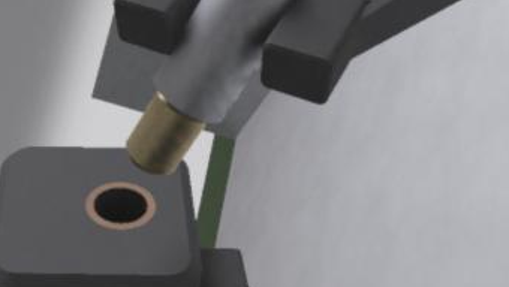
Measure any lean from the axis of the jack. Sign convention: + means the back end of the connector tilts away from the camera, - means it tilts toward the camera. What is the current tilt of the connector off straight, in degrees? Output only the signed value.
+7
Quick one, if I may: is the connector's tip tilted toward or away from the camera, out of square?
Toward
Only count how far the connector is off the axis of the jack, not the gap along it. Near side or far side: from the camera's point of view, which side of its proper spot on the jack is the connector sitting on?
Near side
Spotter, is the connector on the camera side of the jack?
Yes
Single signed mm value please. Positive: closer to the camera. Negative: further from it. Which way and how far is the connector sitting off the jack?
5
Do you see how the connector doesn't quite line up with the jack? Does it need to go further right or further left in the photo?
It needs to go further left.
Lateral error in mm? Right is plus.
4 mm
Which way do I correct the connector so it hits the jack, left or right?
left
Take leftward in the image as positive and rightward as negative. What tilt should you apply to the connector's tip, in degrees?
-26°
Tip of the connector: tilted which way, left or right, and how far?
26° to the left
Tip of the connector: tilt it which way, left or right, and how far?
26° to the right
